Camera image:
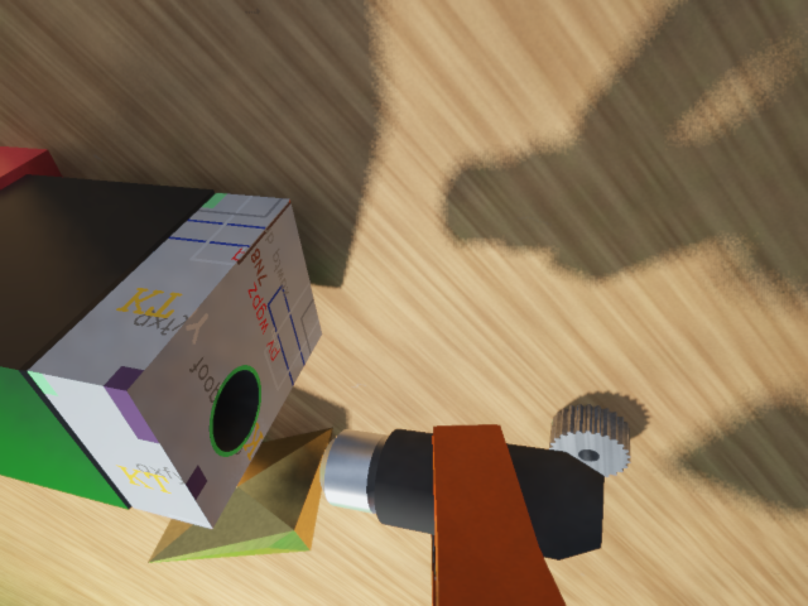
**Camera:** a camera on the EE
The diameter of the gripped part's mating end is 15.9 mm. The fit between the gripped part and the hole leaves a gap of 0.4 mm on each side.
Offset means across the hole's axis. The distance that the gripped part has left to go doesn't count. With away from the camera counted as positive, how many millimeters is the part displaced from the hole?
14.7 mm
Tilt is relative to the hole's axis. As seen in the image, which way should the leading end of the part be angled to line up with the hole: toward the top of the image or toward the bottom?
top
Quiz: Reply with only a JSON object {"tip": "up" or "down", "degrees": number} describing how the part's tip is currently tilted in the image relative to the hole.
{"tip": "down", "degrees": 3}
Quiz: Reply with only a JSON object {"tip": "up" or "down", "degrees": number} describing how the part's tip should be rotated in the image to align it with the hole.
{"tip": "up", "degrees": 3}
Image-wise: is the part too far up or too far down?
Too far down
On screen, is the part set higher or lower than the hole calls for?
lower
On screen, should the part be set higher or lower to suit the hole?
higher
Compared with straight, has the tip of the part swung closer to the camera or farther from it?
farther
